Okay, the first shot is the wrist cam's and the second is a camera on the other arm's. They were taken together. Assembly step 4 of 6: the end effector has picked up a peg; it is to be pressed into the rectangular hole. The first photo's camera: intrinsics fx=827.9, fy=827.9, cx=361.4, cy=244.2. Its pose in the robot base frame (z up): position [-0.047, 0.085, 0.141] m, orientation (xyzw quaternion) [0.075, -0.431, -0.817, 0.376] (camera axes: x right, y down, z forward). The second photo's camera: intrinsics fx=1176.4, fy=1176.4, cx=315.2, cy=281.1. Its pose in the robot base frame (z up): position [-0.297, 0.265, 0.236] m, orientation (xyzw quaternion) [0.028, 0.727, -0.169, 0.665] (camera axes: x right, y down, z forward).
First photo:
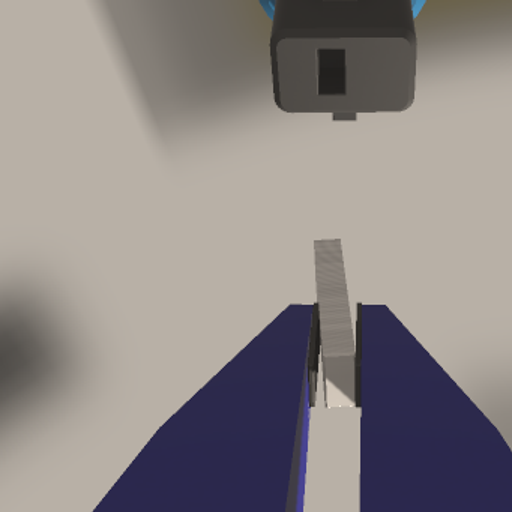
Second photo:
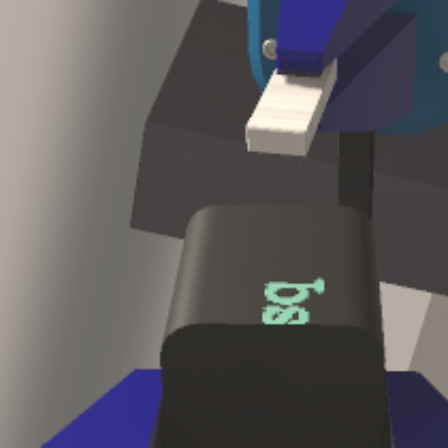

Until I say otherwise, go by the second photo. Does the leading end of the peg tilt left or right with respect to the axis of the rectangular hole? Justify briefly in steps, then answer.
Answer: Leading end at (275, 142)
20 mm back along its center line: (298, 92)
If it were straight, that would be at (279, 98)
The difference has a component of 18.1 px right
At about 5.35 px/mm, that's 18.1 / 5.35 = 3.4 mm
Its tail end leans asin(3.4 / 20) = 10° that way, so its leading end points left
Answer: left

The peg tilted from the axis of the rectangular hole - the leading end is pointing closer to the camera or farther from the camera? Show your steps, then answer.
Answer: Leading end at (275, 142)
20 mm back along its center line: (298, 92)
If it were straight, that would be at (279, 98)
The difference has a component of 8.7 px closer to the camera
At about 5.03 px/mm, that's 8.7 / 5.03 = 1.7 mm
Its tail end leans asin(1.7 / 20) = 5° that way, so its leading end points farther from the camera
Answer: farther

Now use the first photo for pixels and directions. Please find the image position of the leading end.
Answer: (327, 262)

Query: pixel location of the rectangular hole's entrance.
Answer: (331, 72)

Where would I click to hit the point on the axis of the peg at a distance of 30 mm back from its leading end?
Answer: (338, 368)

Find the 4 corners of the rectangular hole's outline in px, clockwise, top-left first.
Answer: (316, 49), (343, 49), (344, 94), (318, 94)

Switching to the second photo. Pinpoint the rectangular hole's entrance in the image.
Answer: (288, 340)

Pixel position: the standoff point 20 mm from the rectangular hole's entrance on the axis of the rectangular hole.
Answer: (292, 262)

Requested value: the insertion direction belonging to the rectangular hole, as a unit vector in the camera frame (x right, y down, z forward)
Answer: [-0.01, 0.51, -0.86]

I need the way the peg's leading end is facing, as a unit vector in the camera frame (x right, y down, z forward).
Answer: [-0.18, 0.56, -0.81]

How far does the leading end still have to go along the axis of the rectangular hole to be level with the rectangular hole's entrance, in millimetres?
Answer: 61.8 mm

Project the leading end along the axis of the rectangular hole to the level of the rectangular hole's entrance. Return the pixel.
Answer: (257, 340)

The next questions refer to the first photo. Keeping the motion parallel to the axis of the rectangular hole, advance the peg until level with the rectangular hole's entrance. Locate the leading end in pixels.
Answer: (331, 86)
